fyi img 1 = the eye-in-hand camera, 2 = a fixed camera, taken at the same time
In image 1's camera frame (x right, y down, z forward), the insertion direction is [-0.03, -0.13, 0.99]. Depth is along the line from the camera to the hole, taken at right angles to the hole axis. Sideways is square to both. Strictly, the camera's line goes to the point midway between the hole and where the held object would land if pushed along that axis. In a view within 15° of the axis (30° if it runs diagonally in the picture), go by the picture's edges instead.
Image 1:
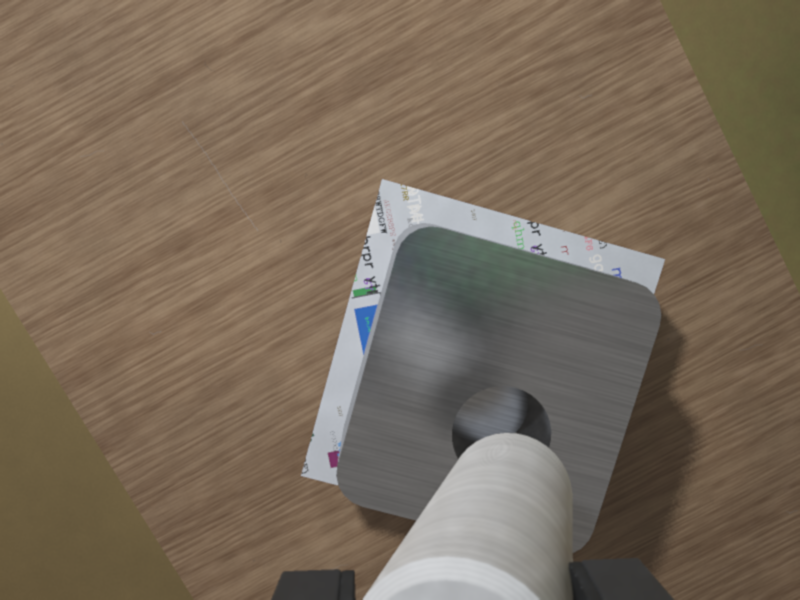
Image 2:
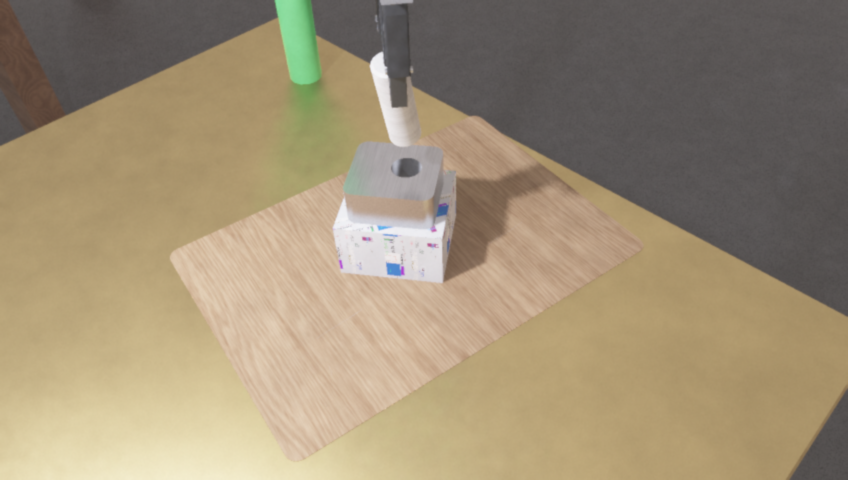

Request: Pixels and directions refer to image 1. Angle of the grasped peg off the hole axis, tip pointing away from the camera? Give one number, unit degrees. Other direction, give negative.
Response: +12
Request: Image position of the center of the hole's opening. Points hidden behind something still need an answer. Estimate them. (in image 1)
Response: (501, 434)
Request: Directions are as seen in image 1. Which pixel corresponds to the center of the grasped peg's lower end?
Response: (510, 491)
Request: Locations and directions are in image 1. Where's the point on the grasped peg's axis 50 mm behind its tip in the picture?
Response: (486, 569)
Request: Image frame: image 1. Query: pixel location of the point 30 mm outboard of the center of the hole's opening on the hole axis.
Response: (521, 473)
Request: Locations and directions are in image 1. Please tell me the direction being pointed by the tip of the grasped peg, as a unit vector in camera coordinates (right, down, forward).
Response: [0.22, -0.01, 0.98]
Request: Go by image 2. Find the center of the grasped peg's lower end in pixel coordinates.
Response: (405, 135)
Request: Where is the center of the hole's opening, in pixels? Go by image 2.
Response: (406, 167)
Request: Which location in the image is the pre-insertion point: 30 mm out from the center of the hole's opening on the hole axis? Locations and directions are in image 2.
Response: (404, 140)
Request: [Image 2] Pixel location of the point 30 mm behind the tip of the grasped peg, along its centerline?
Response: (400, 112)
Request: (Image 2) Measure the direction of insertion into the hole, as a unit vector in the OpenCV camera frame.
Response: [0.04, 0.69, 0.72]
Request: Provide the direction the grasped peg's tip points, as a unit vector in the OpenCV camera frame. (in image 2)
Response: [0.12, 0.48, 0.87]
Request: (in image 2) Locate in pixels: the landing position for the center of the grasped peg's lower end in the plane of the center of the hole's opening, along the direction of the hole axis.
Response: (408, 170)
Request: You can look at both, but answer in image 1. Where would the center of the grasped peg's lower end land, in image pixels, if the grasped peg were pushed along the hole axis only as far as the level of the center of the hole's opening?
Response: (486, 439)
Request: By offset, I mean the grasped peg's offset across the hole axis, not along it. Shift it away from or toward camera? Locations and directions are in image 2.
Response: Away
